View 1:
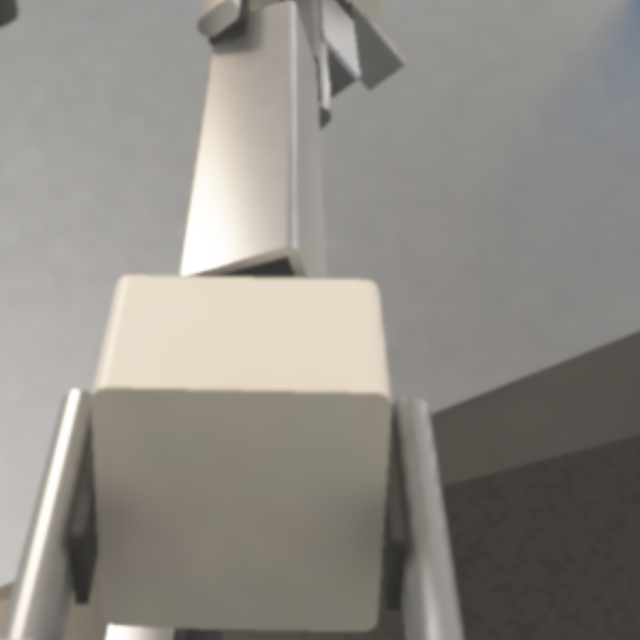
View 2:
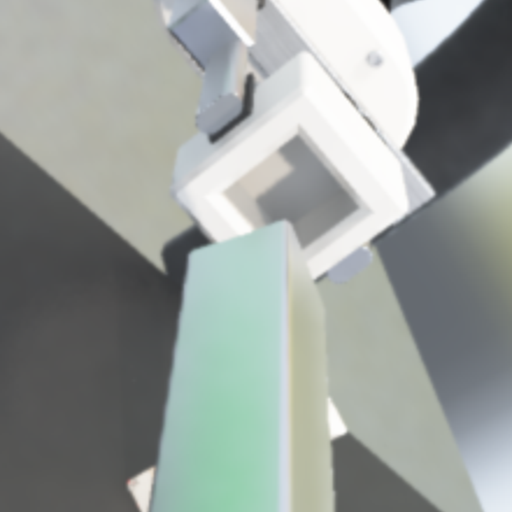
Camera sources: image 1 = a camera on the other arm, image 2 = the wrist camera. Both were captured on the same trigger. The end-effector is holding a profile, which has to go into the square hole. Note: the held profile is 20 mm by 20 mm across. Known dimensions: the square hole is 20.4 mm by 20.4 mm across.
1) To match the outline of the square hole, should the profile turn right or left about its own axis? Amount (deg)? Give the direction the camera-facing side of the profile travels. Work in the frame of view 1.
right, 19 deg
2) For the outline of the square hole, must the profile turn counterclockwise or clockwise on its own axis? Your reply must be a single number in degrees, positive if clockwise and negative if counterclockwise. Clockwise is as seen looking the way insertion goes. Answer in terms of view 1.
-19
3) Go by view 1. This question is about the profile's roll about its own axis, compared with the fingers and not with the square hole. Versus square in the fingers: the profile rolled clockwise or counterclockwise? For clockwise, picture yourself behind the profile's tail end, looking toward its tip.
counterclockwise
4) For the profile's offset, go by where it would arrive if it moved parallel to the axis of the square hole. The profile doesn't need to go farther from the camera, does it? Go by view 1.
No, it doesn't.
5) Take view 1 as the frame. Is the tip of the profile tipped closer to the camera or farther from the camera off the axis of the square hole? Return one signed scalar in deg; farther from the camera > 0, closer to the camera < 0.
0
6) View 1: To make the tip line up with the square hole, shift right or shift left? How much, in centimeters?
left, 0.1 cm
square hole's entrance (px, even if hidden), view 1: (243, 386)
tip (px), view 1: (253, 312)
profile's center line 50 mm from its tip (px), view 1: (260, 169)
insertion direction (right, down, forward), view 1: [-0.01, 0.42, -0.91]
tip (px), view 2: (256, 282)
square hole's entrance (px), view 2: (289, 204)
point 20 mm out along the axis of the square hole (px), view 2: (289, 242)
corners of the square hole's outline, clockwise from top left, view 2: (218, 197), (297, 136), (360, 211), (282, 269)
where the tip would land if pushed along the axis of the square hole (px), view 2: (259, 222)
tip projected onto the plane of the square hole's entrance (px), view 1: (248, 429)
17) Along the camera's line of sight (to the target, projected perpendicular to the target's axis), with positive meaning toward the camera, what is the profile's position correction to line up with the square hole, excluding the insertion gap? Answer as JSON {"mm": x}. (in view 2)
{"mm": 4}
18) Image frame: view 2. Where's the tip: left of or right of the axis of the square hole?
left
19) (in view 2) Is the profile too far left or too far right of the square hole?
left
